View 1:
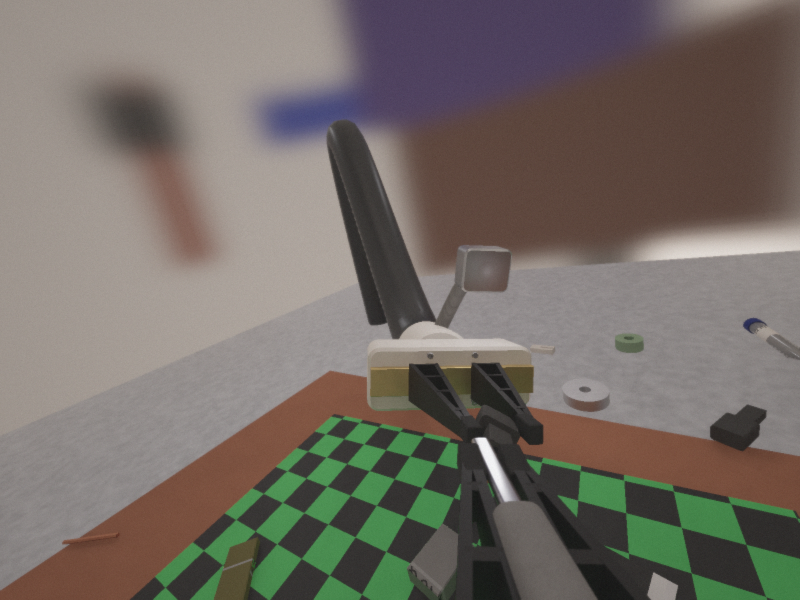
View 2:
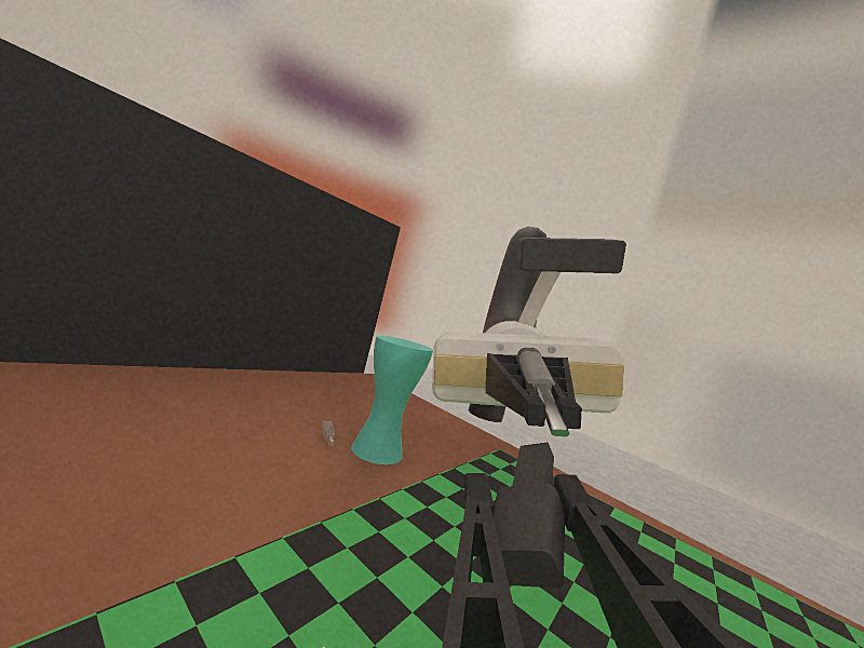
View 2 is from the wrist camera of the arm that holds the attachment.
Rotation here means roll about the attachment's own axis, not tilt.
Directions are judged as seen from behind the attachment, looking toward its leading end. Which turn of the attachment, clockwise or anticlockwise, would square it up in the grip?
Clockwise
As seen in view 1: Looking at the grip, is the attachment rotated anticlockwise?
No
